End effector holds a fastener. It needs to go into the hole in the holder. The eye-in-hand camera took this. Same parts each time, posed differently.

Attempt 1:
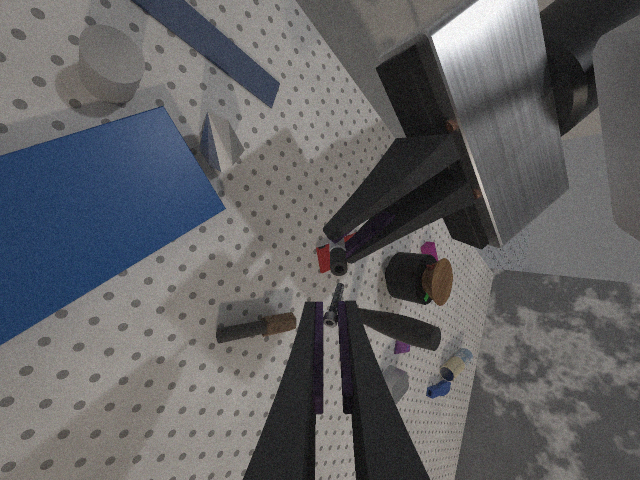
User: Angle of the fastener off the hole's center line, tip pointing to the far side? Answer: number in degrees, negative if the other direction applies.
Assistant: -4
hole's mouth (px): [339, 269]
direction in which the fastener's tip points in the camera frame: [0.27, -0.57, 0.78]
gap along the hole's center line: 11.1 mm

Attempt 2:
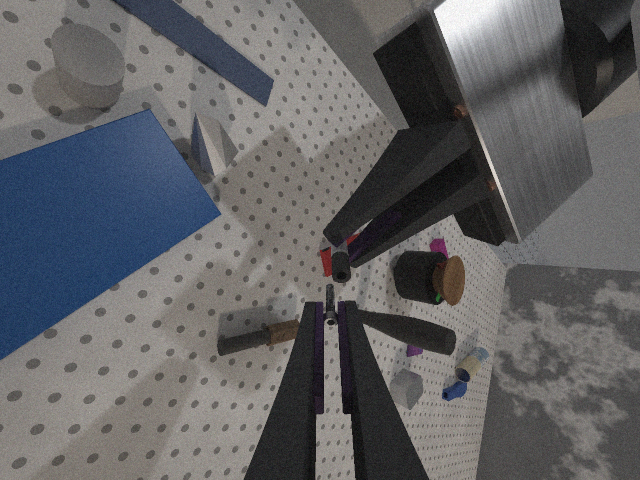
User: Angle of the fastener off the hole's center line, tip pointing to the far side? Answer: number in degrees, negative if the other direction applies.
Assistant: -1
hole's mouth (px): [341, 275]
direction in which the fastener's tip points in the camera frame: [0.02, -0.53, 0.85]
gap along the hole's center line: 1.7 mm

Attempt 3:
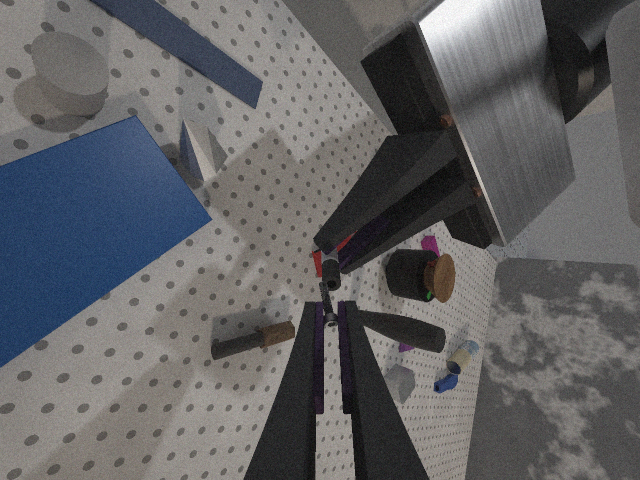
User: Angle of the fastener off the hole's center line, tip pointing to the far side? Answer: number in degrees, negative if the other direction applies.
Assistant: -9
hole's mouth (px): [331, 284]
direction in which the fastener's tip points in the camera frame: [-0.16, -0.65, 0.75]
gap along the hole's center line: 1.8 mm

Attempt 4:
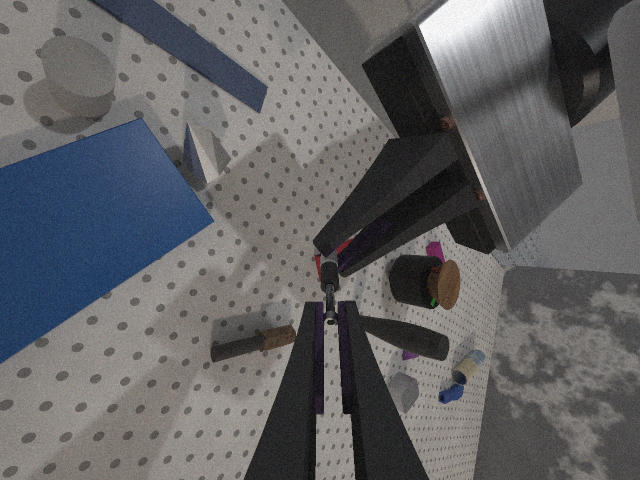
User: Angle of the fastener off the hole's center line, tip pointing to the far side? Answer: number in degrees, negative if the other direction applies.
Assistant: 0
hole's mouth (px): [329, 286]
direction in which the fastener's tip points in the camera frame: [0.01, -0.52, 0.86]
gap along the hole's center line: 0.1 mm

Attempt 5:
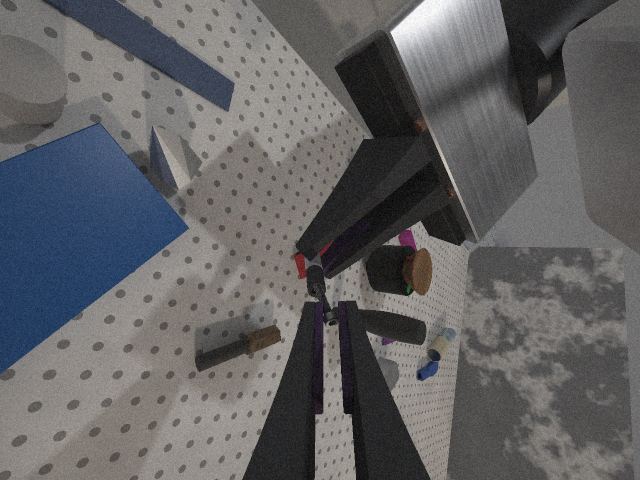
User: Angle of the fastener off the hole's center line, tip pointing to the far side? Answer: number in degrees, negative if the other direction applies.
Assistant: -5
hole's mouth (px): [316, 290]
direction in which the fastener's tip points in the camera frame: [-0.30, -0.57, 0.77]
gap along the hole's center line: 1.4 mm

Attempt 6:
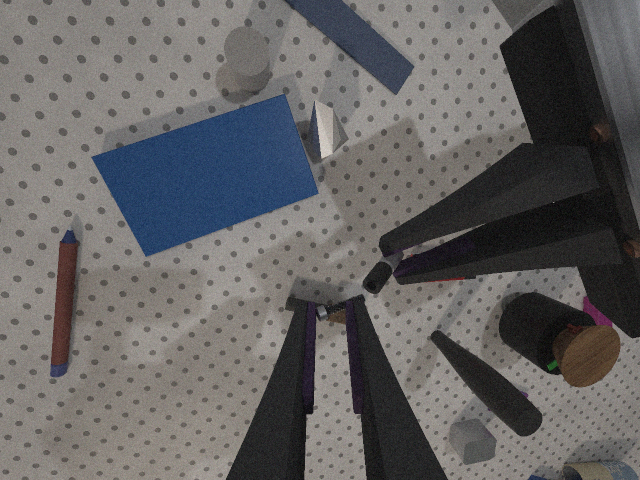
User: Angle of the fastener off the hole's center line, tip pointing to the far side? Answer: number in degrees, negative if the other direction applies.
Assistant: -17
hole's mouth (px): [371, 286]
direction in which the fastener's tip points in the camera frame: [0.93, -0.27, 0.25]
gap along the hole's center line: 6.5 mm

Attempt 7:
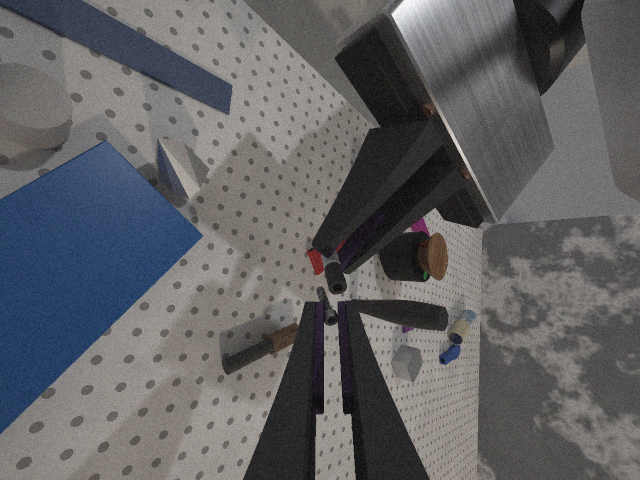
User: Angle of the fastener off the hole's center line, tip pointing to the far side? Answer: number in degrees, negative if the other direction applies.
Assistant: 8
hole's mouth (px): [338, 287]
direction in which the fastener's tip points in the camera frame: [-0.22, -0.41, 0.88]
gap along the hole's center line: 0.4 mm
